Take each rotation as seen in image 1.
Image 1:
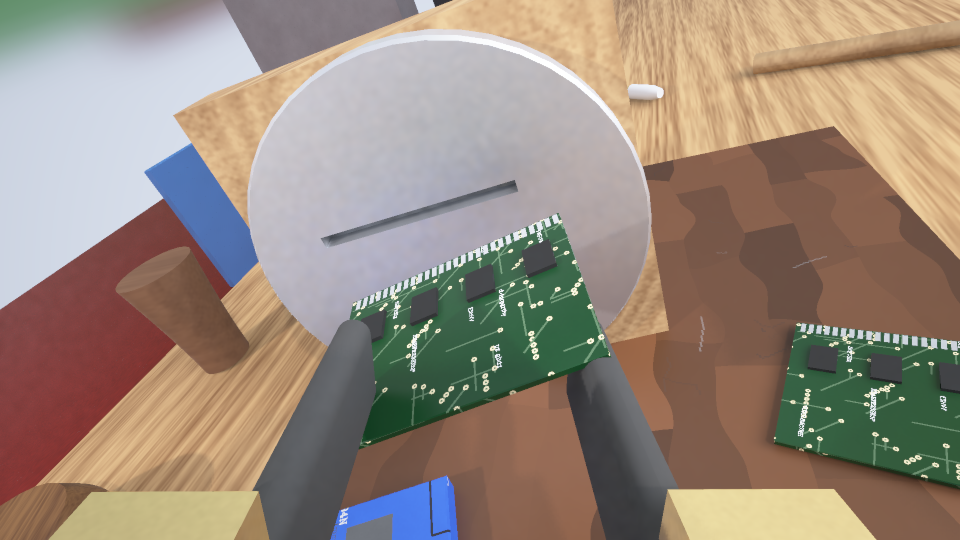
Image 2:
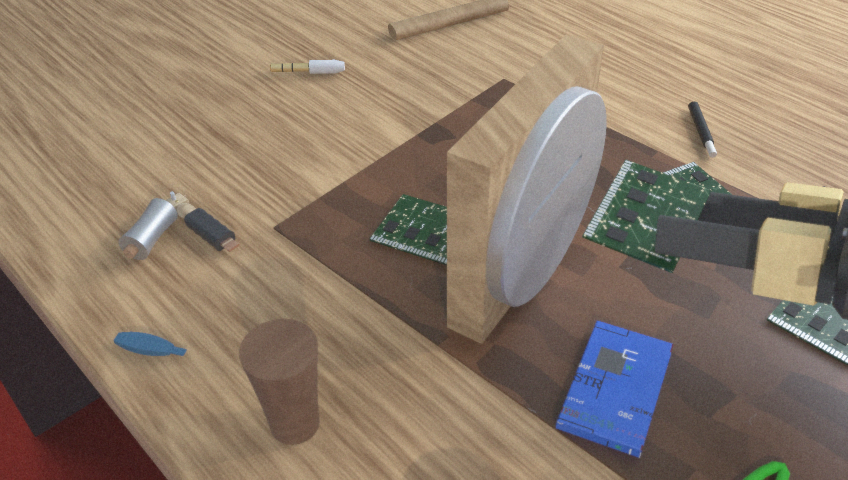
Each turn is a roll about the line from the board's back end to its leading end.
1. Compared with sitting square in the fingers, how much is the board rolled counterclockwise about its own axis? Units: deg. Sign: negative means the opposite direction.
26
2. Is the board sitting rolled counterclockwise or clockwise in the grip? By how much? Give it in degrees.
26 degrees counterclockwise
